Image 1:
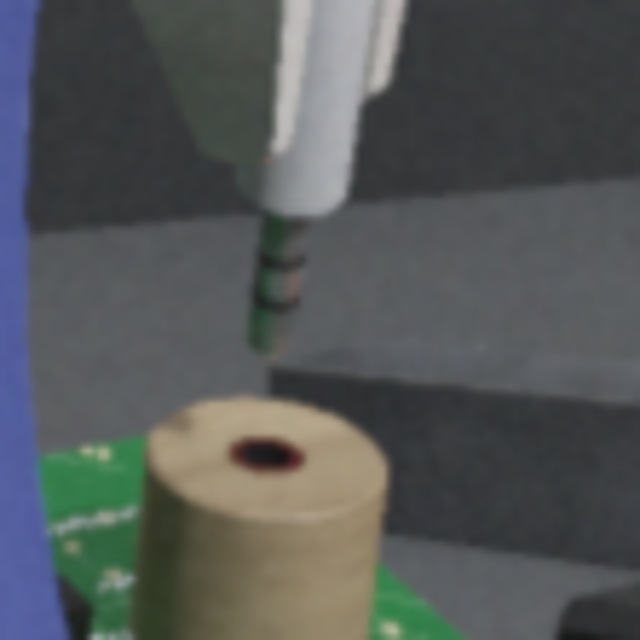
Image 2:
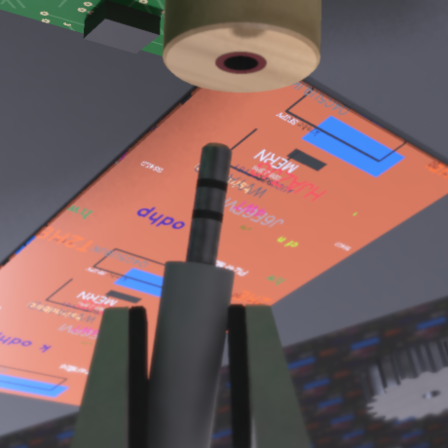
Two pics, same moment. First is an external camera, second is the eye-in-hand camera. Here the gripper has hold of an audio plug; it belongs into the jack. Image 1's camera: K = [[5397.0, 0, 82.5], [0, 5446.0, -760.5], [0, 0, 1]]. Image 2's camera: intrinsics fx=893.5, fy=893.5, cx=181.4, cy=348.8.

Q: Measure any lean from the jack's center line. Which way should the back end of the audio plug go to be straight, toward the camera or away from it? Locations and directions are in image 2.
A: Toward the camera, by 5°.
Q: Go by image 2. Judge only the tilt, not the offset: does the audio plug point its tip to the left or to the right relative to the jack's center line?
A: Right
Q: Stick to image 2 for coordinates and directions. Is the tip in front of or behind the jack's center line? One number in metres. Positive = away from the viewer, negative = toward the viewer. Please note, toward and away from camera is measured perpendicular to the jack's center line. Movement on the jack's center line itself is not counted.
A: 0.0002
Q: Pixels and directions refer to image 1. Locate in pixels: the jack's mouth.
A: (266, 455)
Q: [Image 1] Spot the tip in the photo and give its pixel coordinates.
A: (267, 347)
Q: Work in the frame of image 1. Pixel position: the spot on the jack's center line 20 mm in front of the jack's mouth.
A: (292, 206)
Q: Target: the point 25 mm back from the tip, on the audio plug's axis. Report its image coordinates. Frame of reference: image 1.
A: (309, 52)
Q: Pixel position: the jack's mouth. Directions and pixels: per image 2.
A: (240, 62)
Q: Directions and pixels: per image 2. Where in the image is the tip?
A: (217, 145)
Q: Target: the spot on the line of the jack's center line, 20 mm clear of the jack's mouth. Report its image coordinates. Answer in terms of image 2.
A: (235, 234)
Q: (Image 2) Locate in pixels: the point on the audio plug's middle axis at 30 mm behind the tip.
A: (179, 407)
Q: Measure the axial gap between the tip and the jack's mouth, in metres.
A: 0.0098 m
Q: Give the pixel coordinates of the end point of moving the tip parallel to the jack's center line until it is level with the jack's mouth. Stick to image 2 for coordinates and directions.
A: (220, 63)
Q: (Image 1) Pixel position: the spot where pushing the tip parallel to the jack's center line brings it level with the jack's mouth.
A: (255, 468)
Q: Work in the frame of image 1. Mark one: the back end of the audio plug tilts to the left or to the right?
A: right
